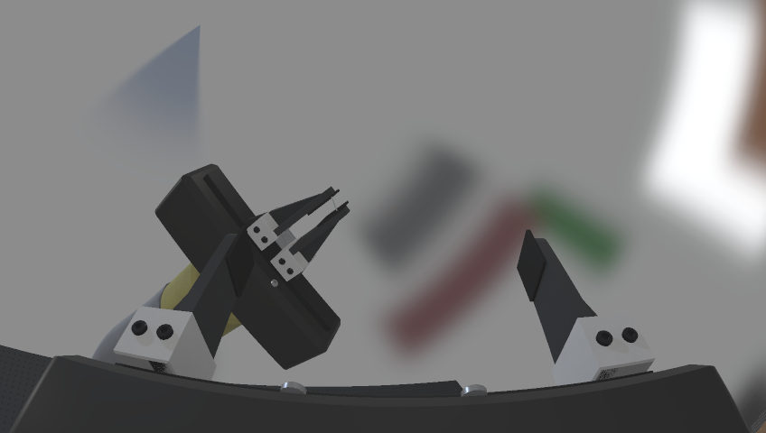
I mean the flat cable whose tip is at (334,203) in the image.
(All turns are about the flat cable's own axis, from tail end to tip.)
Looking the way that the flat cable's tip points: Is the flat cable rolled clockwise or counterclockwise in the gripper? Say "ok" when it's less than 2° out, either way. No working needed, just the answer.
counterclockwise
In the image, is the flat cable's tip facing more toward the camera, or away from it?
toward
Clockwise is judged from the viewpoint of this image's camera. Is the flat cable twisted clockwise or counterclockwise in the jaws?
clockwise
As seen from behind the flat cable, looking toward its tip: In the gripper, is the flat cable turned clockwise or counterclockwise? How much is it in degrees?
17° counterclockwise
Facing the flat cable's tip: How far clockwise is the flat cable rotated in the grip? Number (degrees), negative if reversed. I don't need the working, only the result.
17
